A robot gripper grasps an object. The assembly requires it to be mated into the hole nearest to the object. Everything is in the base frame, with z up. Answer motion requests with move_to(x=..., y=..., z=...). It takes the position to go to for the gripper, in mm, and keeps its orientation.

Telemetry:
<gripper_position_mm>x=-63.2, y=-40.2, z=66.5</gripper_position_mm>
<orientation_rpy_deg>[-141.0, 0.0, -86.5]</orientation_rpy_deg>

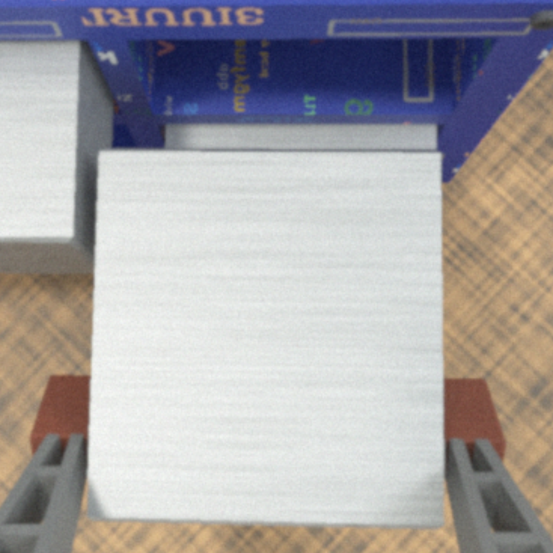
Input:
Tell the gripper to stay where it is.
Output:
move_to(x=-63.2, y=-40.2, z=66.5)
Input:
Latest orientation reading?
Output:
[-141.0, 0.0, -86.5]
